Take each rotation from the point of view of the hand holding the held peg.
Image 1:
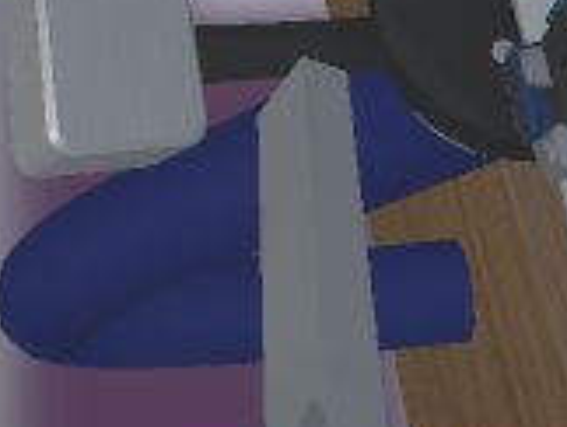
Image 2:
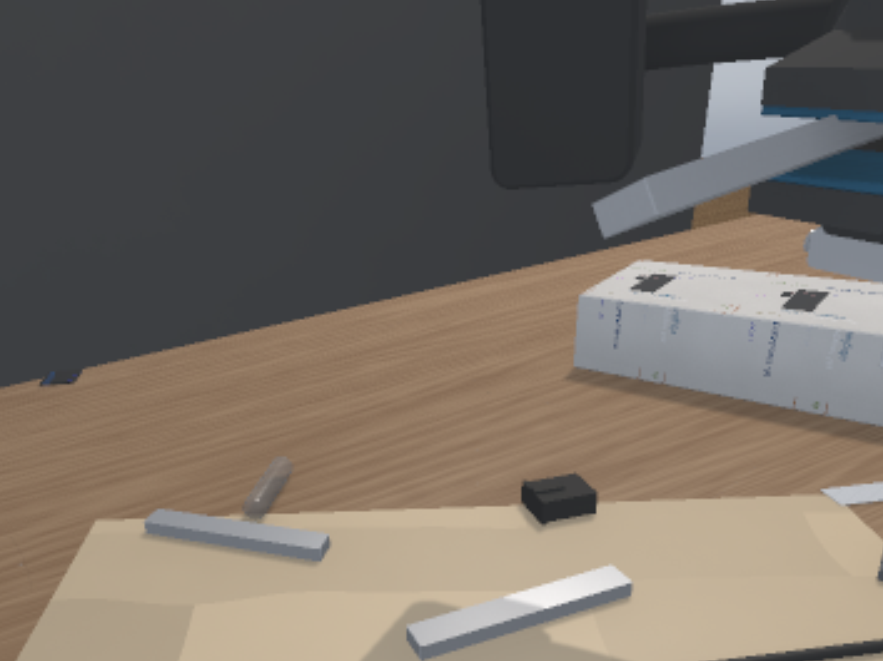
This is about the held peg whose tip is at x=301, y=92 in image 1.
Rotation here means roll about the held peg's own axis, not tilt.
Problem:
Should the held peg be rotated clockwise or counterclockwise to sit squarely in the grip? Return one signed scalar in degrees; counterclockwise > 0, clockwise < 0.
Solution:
29
